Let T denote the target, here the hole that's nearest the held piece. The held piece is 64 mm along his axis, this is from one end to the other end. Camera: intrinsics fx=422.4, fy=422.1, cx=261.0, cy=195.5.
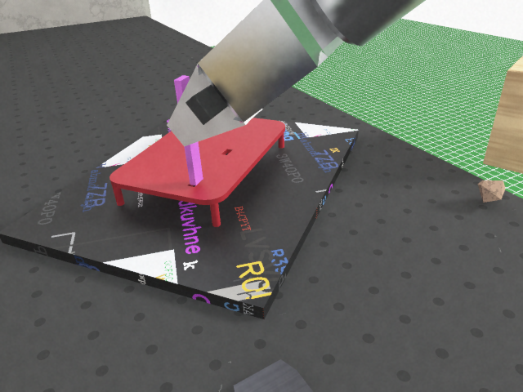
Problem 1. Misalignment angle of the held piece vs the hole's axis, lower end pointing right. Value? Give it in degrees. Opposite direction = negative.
0
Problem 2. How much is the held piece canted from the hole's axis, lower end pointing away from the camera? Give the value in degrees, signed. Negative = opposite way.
0
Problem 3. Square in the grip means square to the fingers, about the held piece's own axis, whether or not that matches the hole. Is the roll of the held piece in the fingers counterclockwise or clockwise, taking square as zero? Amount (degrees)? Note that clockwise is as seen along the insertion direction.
Unclear from this view: probably between 28° clockwise and 5° counterclockwise. A closer look or another angle would help.
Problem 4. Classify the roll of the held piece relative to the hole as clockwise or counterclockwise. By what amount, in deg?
Can't tell exactly from this view: probably between 24° clockwise and 9° counterclockwise. A closer look or another angle would help.
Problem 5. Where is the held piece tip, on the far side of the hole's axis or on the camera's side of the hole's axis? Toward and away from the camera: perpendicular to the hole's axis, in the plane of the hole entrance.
Camera's side
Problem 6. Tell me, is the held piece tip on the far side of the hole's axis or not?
No
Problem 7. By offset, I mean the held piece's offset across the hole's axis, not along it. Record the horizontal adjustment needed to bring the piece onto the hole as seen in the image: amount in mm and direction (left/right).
1 mm left
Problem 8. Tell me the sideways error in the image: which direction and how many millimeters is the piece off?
Right, 1 mm
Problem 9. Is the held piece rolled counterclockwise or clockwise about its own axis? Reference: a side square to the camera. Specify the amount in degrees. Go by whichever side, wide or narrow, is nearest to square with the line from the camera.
Hard to tell from this view: somewhere between 44° clockwise and 11° clockwise. I'd look again from closer, or from another side.
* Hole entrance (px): x=194, y=182
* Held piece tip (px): x=196, y=181
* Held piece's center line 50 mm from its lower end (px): x=185, y=103
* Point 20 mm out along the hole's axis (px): x=190, y=153
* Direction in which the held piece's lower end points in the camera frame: [0.04, 0.84, 0.54]
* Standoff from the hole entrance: 2 mm
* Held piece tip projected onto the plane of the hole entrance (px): x=197, y=184
